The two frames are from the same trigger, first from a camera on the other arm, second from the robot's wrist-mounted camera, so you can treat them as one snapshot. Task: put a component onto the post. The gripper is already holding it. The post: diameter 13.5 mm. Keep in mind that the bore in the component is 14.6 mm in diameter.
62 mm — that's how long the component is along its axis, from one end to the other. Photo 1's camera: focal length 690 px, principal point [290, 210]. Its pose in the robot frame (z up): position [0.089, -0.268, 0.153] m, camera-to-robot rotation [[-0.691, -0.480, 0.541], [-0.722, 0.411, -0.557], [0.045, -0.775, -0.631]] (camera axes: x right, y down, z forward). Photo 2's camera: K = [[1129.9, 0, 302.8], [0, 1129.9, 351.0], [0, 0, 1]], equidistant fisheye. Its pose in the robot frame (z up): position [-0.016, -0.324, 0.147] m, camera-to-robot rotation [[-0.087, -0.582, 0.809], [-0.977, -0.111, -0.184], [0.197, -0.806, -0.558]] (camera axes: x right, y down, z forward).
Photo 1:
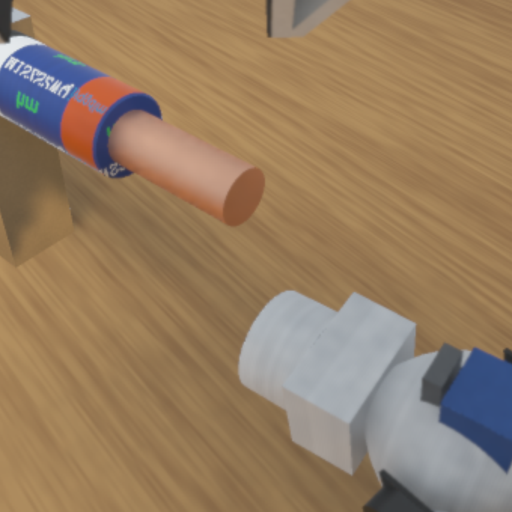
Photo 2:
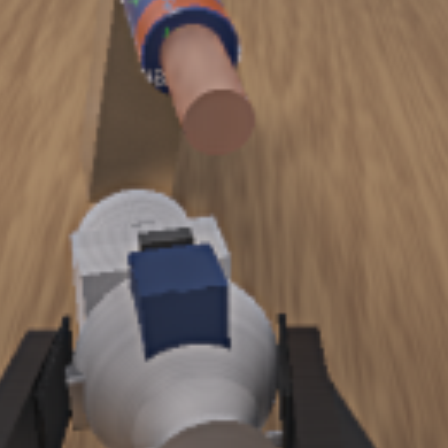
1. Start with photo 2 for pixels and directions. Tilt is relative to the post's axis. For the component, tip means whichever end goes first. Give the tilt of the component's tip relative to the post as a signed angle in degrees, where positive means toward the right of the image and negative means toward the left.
-3°
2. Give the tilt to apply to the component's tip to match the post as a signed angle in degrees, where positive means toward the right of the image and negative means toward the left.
+3°
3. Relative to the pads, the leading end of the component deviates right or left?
left
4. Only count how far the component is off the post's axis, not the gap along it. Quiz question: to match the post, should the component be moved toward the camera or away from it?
Toward it
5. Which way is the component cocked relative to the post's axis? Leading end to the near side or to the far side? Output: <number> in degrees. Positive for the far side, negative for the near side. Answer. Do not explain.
2
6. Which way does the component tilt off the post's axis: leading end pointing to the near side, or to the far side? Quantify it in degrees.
far side, 2°
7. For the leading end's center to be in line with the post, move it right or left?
right
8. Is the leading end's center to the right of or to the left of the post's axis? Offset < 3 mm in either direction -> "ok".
left
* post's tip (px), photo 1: [244, 197]
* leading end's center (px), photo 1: [270, 338]
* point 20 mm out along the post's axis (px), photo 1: [322, 238]
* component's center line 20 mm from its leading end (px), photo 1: [359, 386]
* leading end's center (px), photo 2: [133, 242]
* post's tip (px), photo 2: [219, 122]
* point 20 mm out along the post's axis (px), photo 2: [239, 173]
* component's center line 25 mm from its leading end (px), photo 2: [159, 319]
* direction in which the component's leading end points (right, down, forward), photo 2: [-0.28, -0.55, 0.79]
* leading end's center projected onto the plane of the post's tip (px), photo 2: [121, 185]
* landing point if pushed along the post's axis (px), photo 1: [192, 288]
